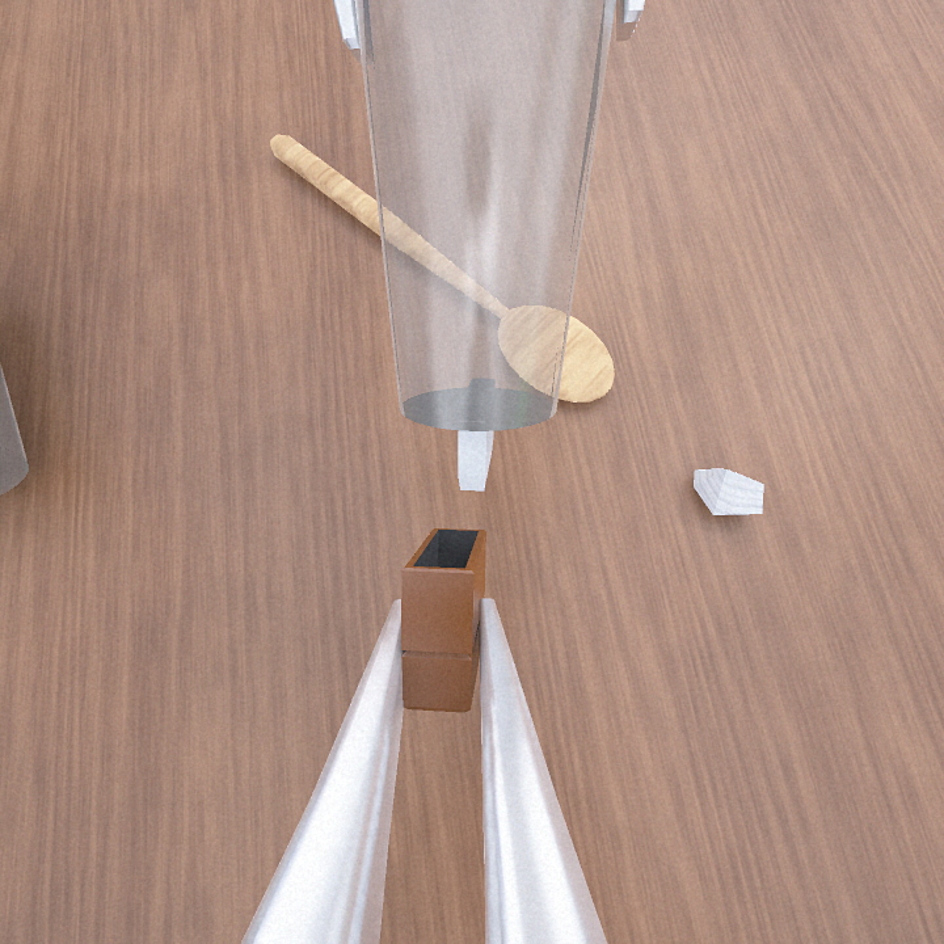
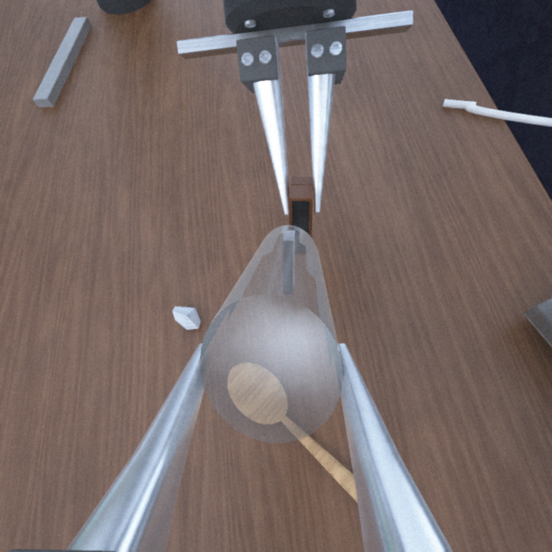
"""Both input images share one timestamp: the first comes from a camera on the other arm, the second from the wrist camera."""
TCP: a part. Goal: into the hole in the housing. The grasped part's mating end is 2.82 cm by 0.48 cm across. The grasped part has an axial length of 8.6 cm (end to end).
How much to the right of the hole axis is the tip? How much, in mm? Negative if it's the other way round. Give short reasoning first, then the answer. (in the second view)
Tip at (290, 254), hole at (300, 228)
Gap along the axis ≈ 14.2 mm
Pushed straight in, it lands at (291, 238)
Its miss has a component of 7.7 px to the left
Scale that way ≈ 1.9 px/mm
Offset = 7.7 / 1.9 = 4.1 mm
Answer: -4.1

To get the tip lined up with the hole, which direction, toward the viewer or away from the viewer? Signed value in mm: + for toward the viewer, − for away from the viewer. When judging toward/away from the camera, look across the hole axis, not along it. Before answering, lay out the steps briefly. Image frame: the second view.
The second view: tip at (290, 254), hole at (300, 228)
The first view: tip at (477, 469), hole at (450, 546)
Let g be the gap along the axis, d the offset away from the second view's camera, and s the offset to the right in the second view
s ≈ -4.0 mm
In the second view it looks 13.1 mm out along the axis: 0.54 g + 0.84 d + 0.02 s = 13.1
In the first view it looks 15.1 mm out along the axis: 0.98 g + 0.22 d + 0.04 s = 15.1
Solving: g = 14.1 mm, d = 6.6 mm
Answer: +6.6

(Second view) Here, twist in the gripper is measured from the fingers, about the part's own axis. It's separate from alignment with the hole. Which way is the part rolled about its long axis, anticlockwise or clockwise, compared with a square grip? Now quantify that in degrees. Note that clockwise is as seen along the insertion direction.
0°

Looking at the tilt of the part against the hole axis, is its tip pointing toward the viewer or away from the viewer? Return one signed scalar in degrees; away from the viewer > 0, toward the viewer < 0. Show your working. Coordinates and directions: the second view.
If it were straight, the part would be seen about 37° from end-on
It's seen about 25° from end-on
Its rear end leans 37 - 25 = 12° toward the viewer, so its tip points away from the viewer
Answer: +12

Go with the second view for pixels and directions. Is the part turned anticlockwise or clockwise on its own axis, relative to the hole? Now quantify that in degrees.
0°
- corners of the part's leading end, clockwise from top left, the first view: (472, 452), (491, 453), (484, 491), (460, 490)
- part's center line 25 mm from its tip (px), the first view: (479, 341)
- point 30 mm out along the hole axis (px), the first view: (453, 387)
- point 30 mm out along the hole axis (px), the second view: (297, 264)
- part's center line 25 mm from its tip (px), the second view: (286, 278)
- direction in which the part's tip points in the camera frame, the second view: [0.10, -0.48, 0.87]
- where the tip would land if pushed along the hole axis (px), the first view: (475, 540)

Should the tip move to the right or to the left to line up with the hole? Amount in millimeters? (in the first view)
5.0 mm left

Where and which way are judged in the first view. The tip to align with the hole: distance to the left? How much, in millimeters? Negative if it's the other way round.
+5.0

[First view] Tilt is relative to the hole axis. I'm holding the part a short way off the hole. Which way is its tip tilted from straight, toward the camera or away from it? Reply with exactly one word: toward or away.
away
